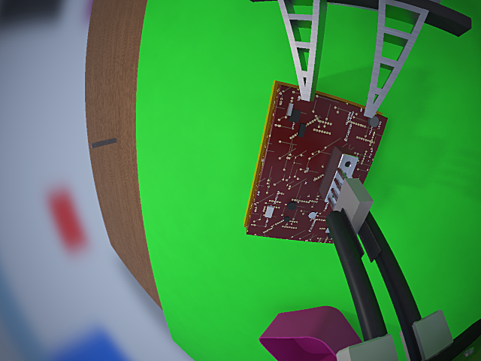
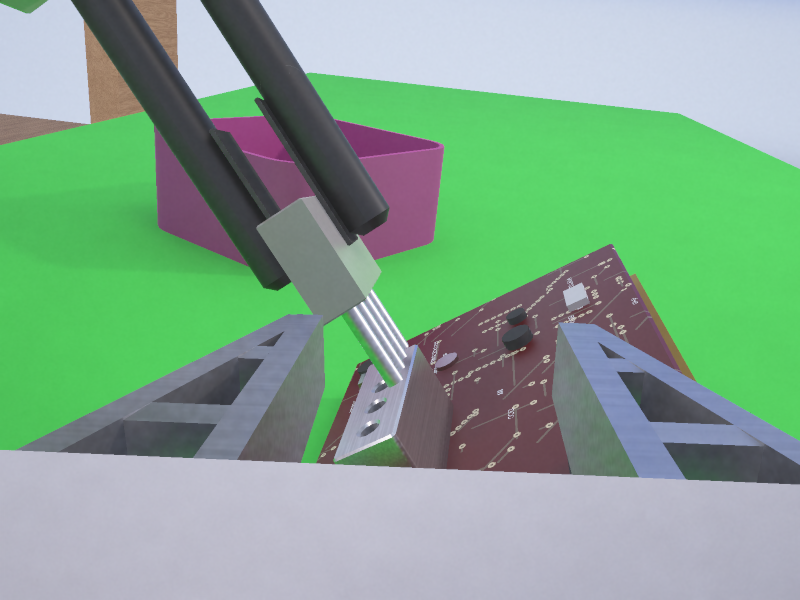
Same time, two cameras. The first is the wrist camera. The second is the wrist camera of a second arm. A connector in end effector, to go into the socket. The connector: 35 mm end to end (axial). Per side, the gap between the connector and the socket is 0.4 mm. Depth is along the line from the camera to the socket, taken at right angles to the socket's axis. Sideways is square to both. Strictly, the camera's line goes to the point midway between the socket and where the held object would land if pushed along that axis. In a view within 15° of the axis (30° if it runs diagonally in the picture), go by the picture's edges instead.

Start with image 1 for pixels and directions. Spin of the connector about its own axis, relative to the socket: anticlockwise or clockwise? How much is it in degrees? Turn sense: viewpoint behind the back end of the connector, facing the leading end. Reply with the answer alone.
9 degrees anticlockwise
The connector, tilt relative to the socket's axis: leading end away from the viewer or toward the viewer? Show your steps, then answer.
If it were straight, the connector would be seen about 37° from end-on
It's seen about 44° from end-on
Its back end leans 44 - 37 = 7° away from the viewer, so its leading end points toward the viewer
Answer: toward
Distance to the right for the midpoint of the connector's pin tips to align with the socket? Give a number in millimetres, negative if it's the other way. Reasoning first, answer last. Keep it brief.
Leading end at [334, 184], socket at [341, 180]
Gap along the axis ≈ 3.1 mm
Pushed straight in, it lands at [332, 182]
Its miss has a component of 8.3 px to the left
Scale that way ≈ 1.49 px/mm
Offset = 8.3 / 1.49 = 5.6 mm
Answer: 5.6
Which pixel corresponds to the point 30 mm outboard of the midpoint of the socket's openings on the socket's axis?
[360, 207]
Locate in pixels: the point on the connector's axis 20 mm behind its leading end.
[345, 205]
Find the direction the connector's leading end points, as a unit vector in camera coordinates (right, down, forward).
[-0.01, -0.59, 0.81]
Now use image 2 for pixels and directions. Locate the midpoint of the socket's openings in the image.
[379, 395]
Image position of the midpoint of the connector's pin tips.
[399, 364]
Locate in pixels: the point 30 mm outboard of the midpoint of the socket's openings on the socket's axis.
[295, 263]
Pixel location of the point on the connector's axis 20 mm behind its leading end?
[342, 276]
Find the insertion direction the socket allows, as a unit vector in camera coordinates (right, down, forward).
[0.49, 0.83, 0.26]
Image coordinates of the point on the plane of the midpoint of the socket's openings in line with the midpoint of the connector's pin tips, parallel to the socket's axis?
[407, 377]
